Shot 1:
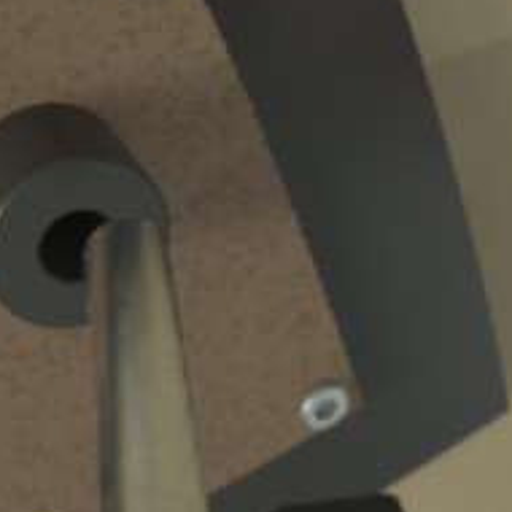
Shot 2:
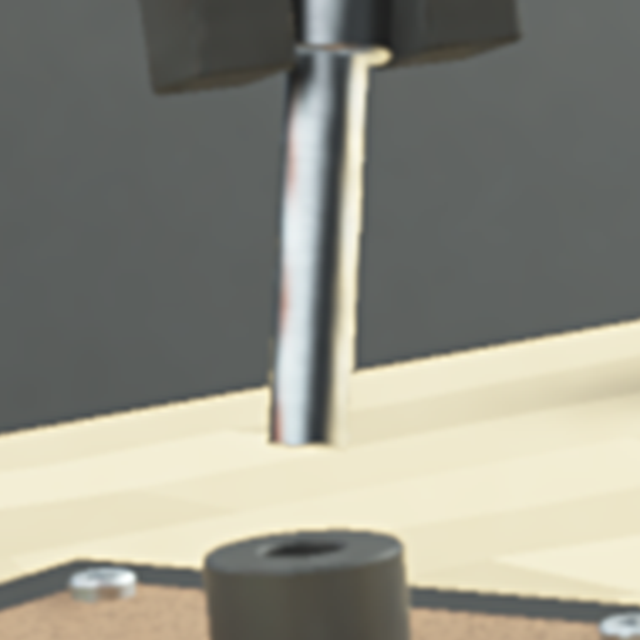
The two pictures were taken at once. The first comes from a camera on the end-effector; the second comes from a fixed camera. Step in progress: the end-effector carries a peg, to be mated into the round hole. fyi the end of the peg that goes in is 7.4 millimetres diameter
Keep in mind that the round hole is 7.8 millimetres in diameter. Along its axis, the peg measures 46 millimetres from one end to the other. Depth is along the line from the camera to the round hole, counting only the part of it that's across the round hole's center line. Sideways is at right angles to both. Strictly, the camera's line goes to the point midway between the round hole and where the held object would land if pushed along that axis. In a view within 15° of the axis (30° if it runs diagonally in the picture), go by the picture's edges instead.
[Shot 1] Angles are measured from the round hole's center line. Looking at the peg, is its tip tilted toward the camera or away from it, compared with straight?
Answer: toward
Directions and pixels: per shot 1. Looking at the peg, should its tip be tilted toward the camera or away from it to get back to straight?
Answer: away
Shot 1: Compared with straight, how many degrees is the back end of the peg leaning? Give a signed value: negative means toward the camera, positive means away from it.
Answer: +2°
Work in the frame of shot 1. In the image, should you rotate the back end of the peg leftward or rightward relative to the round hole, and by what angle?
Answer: Rightward, 15°
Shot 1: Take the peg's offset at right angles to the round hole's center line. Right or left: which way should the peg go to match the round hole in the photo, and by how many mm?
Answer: Left, 3.5 mm
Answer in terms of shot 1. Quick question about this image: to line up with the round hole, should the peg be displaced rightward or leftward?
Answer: It should be displaced leftward.
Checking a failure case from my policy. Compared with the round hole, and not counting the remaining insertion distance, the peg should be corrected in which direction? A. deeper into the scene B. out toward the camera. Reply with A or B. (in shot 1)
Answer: A
